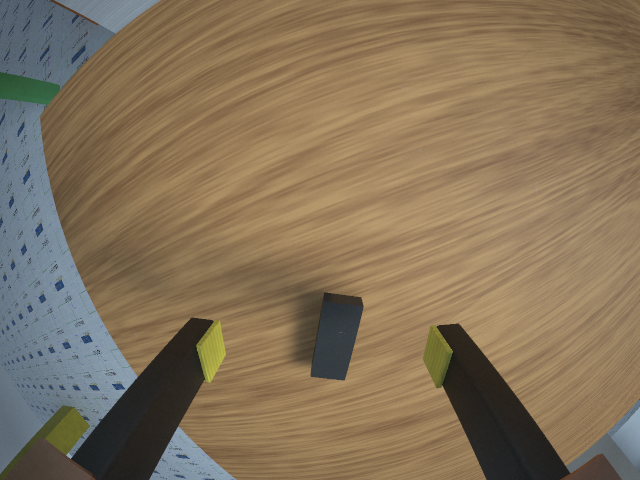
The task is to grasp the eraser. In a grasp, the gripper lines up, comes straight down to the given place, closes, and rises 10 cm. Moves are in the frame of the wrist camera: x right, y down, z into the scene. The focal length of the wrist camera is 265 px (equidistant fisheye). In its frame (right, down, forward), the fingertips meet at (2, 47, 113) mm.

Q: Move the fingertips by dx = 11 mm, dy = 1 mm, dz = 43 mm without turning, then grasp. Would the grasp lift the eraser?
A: Yes

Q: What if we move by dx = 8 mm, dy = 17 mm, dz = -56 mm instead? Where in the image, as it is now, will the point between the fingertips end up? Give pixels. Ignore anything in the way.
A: (354, 462)

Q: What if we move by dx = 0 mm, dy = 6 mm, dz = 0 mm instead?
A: (324, 356)

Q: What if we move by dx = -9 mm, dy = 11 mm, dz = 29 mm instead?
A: (308, 344)

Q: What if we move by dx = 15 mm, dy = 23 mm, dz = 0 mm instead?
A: (355, 387)

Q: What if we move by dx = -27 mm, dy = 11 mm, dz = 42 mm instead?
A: (280, 334)

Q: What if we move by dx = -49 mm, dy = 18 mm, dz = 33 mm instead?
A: (242, 348)

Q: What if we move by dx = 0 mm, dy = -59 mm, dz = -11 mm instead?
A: (325, 211)
